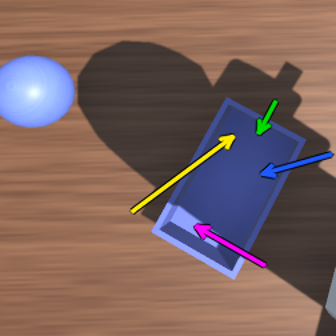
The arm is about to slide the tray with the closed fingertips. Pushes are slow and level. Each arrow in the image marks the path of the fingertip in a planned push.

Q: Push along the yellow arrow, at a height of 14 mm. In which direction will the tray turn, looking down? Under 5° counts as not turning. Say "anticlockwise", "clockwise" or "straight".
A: clockwise
